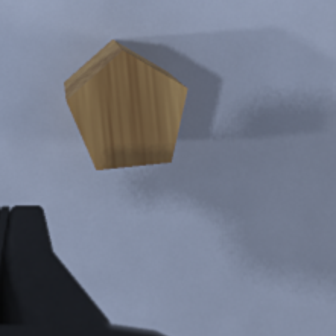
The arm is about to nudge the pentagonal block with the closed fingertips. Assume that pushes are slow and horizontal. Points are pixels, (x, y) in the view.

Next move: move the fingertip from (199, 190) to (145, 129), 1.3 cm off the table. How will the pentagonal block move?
It slides along with almost no turn.
